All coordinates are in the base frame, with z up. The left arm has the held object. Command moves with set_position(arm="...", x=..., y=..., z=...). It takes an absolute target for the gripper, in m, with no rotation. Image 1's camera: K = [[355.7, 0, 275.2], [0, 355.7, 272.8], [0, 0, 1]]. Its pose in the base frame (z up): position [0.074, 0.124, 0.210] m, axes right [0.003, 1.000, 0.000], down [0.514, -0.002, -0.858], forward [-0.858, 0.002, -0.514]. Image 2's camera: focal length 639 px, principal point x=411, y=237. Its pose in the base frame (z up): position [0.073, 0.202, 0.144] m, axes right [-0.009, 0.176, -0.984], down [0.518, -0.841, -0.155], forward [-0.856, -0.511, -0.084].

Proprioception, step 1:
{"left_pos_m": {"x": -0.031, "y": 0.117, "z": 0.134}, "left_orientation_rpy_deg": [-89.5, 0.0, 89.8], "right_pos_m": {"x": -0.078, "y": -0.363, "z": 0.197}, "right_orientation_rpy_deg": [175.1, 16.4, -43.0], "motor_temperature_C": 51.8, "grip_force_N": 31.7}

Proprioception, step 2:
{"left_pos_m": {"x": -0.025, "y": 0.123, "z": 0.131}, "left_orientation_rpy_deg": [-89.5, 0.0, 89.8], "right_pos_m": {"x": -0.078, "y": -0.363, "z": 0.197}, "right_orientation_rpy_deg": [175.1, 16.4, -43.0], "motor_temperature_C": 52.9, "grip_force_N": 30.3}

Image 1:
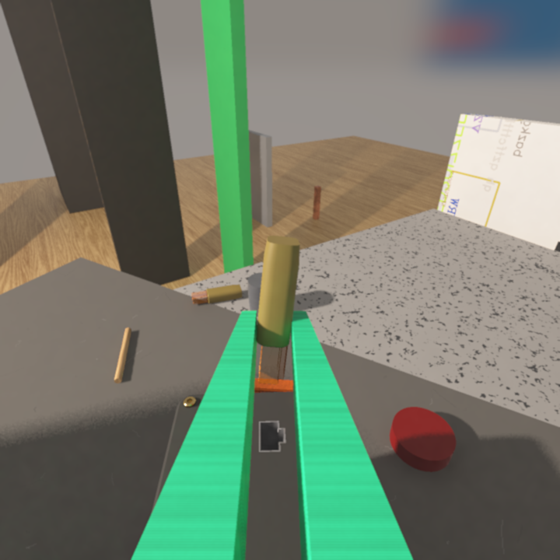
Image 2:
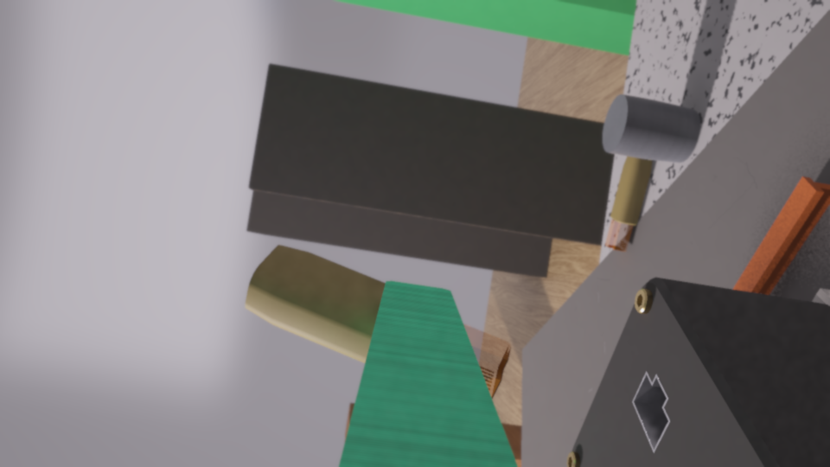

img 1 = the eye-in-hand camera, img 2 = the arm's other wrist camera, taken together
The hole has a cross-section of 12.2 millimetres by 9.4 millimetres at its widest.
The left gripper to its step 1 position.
set_position(arm="left", x=-0.031, y=0.117, z=0.134)
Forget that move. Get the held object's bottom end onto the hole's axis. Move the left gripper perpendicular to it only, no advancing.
set_position(arm="left", x=-0.020, y=0.123, z=0.131)
